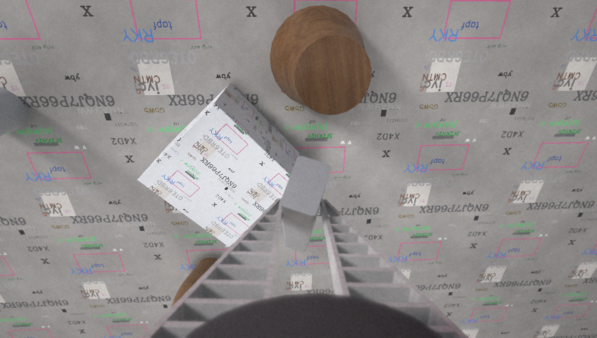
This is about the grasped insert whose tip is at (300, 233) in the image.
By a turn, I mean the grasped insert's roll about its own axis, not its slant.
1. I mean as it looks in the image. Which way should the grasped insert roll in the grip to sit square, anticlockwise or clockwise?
Anticlockwise
